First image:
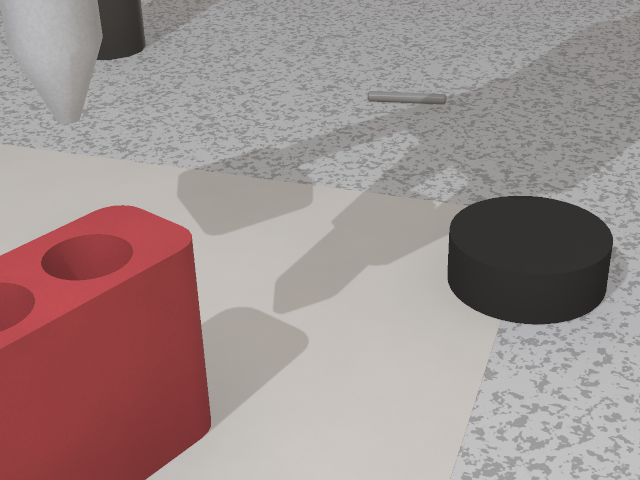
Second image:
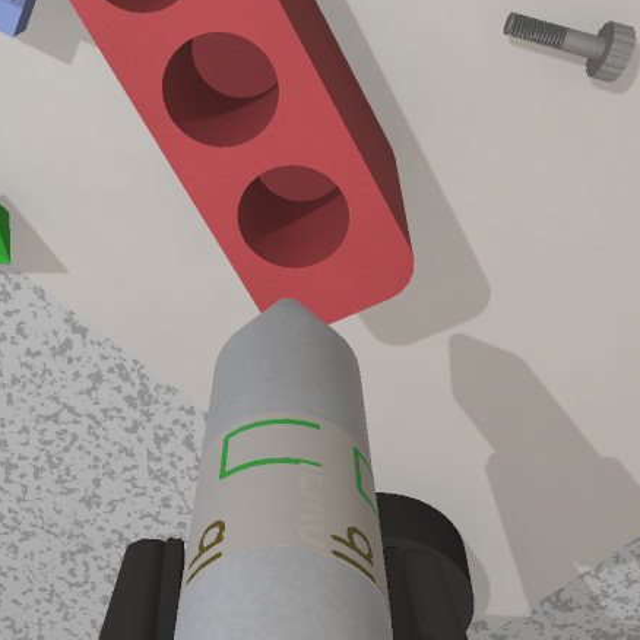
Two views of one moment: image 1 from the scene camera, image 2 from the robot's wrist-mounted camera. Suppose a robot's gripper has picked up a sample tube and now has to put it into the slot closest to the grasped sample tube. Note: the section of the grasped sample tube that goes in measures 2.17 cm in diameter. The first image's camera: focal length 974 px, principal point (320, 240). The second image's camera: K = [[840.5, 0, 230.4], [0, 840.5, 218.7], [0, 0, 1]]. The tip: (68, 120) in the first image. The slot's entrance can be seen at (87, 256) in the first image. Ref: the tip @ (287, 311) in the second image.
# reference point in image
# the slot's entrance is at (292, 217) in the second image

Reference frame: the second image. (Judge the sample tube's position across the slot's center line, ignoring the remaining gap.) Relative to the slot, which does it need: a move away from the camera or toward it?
toward
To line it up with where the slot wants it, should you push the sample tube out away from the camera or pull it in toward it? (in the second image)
Pull in
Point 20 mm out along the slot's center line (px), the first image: (75, 187)
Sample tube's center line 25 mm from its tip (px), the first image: (51, 17)
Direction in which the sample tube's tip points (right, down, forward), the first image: [0.04, 0.89, 0.46]
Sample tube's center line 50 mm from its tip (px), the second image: (284, 530)
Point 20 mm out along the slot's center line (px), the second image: (287, 260)
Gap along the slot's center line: 37.6 mm
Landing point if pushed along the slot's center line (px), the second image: (297, 222)
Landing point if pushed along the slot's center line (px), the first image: (90, 253)
